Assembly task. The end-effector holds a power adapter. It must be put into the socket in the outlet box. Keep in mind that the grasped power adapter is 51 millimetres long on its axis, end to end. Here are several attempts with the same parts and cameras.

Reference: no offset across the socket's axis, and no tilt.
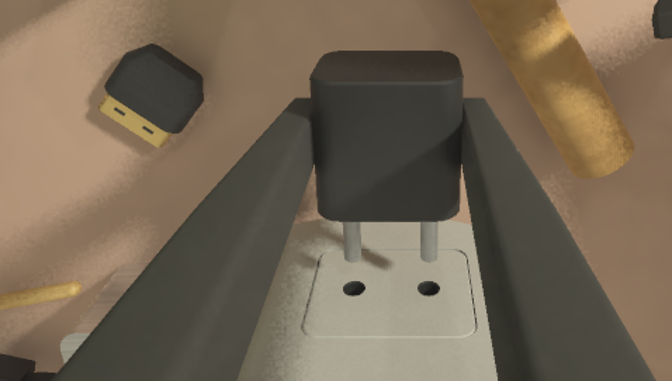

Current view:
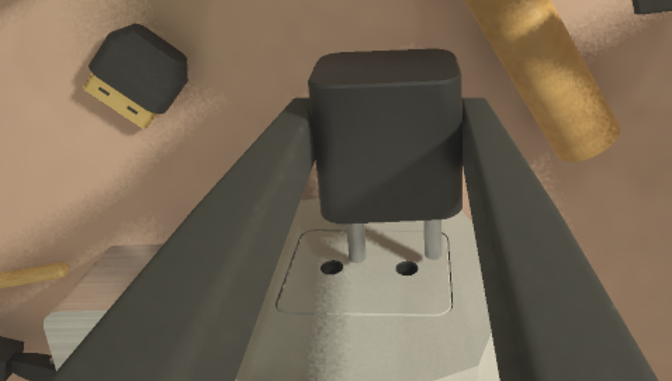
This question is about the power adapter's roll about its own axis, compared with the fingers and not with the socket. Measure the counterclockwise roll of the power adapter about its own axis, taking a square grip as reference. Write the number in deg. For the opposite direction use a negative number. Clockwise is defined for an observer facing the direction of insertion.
+2
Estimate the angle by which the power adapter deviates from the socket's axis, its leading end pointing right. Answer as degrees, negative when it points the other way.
+2
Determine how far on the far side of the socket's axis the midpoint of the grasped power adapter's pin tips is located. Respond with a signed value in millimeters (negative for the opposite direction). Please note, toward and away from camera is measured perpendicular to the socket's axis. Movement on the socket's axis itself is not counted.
-1
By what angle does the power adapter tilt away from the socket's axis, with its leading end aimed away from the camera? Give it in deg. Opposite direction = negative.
+1
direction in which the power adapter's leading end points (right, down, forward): [0.03, 0.95, 0.31]
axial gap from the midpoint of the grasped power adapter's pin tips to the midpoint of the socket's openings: 3 mm

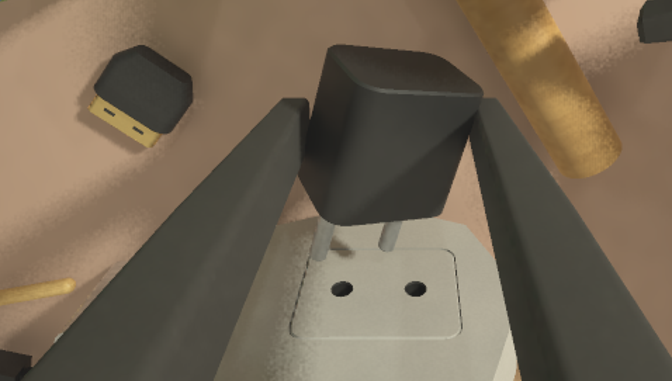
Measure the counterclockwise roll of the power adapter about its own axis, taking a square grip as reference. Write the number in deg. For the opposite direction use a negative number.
+29
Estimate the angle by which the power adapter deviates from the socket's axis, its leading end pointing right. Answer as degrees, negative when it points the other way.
-16
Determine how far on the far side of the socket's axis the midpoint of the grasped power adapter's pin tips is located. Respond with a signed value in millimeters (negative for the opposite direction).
+1
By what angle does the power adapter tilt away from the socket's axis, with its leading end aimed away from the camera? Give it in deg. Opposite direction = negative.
+2
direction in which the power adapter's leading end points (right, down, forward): [-0.27, 0.91, 0.31]
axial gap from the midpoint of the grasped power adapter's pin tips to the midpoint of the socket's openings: 11 mm

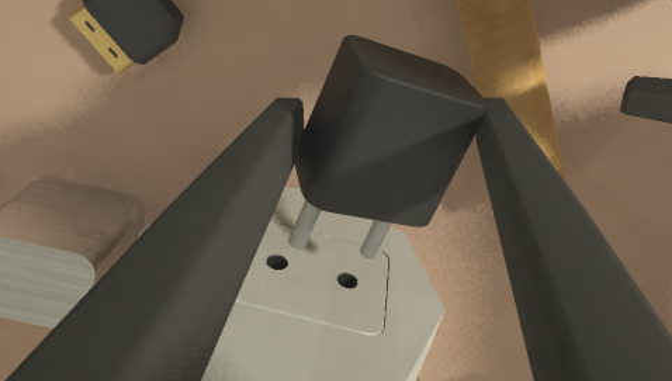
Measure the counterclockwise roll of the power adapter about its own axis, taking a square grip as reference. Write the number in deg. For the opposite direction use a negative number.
+20
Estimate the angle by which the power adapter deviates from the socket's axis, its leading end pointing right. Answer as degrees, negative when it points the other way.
-7
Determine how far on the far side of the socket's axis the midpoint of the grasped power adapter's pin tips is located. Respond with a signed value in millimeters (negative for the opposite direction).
-5
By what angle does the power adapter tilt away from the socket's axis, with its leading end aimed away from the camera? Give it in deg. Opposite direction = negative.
-2
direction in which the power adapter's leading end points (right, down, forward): [-0.41, 0.88, 0.25]
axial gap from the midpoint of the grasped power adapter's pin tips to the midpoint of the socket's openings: 12 mm

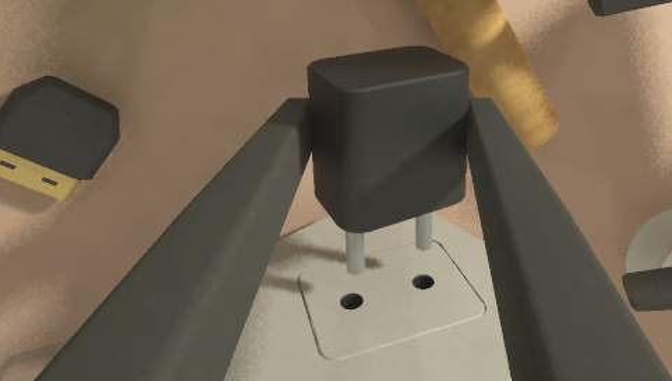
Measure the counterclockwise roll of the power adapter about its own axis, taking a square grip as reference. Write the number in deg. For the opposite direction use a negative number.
+30
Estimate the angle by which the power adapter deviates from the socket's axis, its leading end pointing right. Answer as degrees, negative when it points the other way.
0
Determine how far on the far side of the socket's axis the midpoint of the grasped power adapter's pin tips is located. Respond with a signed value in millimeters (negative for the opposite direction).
+2
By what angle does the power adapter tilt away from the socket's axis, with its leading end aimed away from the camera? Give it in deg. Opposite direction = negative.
0
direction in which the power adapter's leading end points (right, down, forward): [0.00, 0.95, 0.30]
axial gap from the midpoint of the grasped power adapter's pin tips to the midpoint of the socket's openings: 8 mm

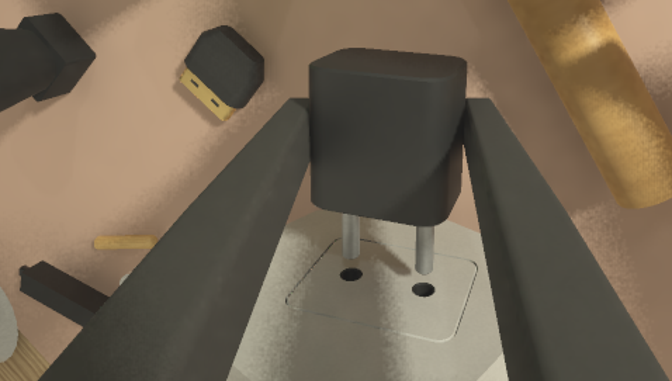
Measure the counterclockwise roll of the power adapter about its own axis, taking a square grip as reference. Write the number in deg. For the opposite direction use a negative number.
-17
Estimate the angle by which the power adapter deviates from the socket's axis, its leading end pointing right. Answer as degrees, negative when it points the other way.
0
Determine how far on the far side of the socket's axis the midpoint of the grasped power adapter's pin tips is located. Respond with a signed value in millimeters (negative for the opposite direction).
0
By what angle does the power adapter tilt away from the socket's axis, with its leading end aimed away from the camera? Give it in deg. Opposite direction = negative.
0
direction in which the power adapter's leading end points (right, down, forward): [-0.03, 0.97, 0.23]
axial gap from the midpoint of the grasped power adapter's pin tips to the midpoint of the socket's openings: 5 mm

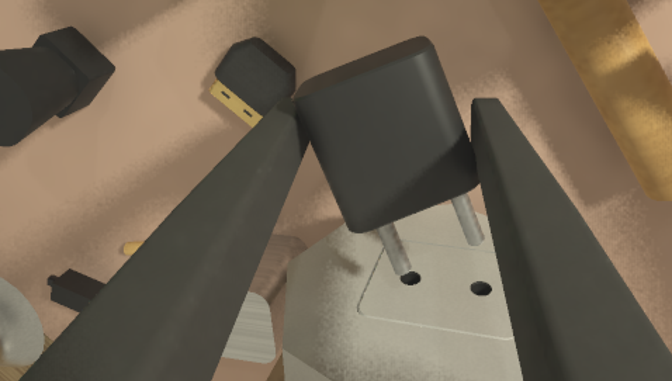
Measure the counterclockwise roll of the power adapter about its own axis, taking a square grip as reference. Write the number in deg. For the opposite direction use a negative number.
+5
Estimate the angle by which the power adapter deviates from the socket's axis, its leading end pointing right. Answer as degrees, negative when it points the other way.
+21
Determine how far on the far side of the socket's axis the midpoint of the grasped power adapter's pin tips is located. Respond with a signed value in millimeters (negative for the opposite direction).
-9
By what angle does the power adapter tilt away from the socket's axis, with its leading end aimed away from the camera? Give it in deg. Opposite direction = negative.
-5
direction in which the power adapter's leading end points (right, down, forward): [0.36, 0.92, 0.18]
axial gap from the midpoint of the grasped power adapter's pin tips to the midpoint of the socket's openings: 15 mm

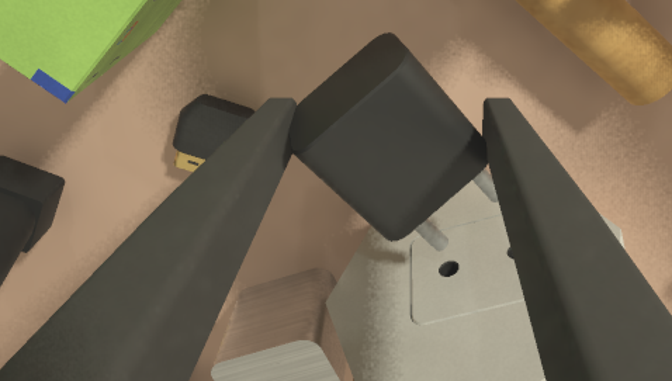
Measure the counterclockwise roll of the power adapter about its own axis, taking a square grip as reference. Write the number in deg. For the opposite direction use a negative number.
+20
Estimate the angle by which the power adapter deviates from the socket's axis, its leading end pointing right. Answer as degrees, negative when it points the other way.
+20
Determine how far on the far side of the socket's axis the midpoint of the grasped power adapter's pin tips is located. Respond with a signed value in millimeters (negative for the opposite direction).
0
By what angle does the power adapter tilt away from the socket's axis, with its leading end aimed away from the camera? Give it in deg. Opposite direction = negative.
+4
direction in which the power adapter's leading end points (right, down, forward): [0.59, 0.69, 0.41]
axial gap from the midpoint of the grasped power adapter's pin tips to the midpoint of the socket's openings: 14 mm
